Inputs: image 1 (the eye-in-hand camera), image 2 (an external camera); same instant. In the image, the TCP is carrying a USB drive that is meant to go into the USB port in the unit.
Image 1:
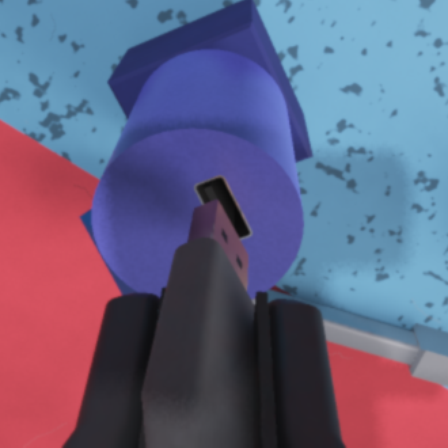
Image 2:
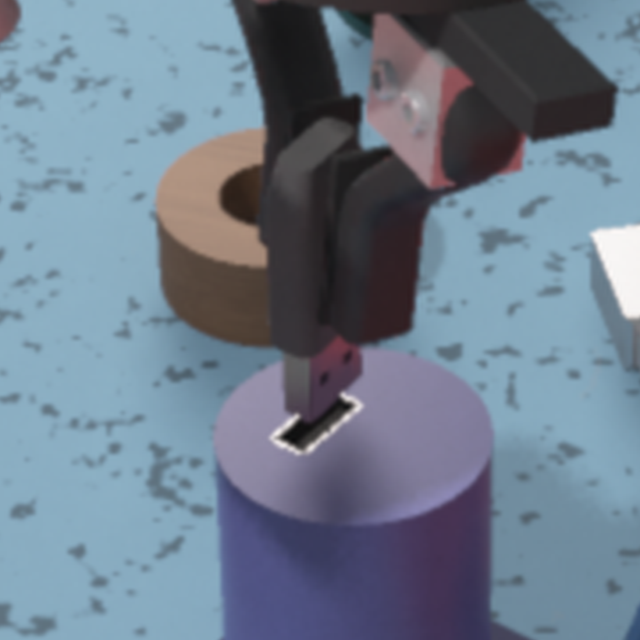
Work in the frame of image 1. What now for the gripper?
Move the USB drive 1 mm closer to the camera. Then slide it straight in.
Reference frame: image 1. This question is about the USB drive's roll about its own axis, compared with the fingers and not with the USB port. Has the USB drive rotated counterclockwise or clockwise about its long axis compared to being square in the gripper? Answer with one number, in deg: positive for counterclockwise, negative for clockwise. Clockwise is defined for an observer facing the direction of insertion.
28.3
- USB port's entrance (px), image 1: (223, 210)
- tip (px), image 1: (221, 231)
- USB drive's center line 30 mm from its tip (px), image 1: (203, 390)
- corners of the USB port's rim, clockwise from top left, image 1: (194, 186), (221, 175), (251, 234), (224, 243)
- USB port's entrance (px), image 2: (316, 421)
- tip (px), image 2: (323, 393)
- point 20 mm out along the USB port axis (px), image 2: (313, 302)
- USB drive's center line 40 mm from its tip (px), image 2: (316, 150)
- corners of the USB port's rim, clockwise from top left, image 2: (272, 439), (329, 390), (360, 404), (303, 453)
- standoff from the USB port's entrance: 4 mm
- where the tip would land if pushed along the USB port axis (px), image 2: (324, 419)
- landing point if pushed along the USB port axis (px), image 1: (222, 215)
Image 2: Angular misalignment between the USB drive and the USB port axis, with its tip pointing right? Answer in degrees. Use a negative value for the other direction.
0.2
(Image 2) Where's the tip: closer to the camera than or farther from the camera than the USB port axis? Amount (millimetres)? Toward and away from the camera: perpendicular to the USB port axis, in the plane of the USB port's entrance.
0 mm
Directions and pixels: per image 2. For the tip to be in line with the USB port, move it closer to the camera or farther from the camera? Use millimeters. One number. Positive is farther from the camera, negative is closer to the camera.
0
